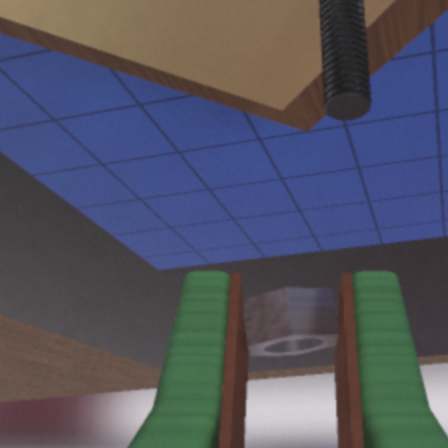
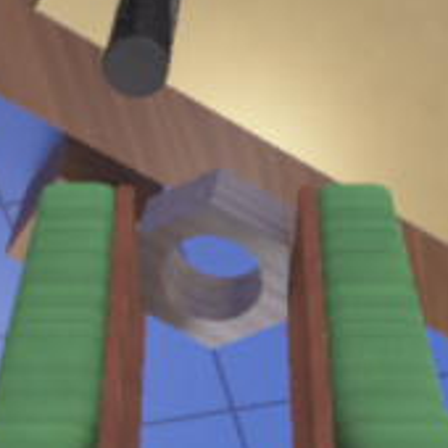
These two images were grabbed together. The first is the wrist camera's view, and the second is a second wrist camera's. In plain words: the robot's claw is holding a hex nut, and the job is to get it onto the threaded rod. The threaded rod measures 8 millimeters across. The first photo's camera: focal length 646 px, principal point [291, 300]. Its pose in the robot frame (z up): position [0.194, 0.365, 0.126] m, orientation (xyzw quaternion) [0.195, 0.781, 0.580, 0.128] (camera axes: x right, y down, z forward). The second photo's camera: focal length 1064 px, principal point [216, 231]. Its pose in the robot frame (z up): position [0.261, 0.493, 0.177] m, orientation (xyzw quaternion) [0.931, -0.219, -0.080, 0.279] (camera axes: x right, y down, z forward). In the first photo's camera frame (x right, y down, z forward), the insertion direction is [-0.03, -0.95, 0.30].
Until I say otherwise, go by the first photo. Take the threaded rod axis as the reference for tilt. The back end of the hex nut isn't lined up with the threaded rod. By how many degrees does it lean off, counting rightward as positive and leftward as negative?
+5.7°
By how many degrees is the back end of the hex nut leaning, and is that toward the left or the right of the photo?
5.7°, toward the right.
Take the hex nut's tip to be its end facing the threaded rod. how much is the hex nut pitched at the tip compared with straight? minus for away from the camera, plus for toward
+2.2°
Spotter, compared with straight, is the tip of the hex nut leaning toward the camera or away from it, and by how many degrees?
Toward the camera, 2.2°
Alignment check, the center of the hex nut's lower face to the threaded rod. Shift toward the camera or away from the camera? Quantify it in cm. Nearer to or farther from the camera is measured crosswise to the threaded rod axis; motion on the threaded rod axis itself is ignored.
0.16 cm away
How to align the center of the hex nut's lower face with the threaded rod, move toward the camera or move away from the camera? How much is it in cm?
0.16 cm away
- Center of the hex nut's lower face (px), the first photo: [287, 300]
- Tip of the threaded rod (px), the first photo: [347, 108]
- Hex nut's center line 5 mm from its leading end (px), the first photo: [292, 333]
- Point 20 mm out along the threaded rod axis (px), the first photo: [354, 221]
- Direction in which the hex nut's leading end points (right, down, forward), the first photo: [-0.13, -0.96, 0.26]
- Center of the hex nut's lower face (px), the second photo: [221, 237]
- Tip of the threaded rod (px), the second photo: [135, 68]
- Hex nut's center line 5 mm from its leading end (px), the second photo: [214, 267]
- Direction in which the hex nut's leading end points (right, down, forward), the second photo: [0.13, -0.52, 0.84]
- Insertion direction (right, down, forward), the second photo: [0.03, -0.56, 0.83]
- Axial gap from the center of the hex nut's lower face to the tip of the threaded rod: 3.29 cm
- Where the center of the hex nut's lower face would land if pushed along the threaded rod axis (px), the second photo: [228, 77]
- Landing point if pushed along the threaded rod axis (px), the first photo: [282, 106]
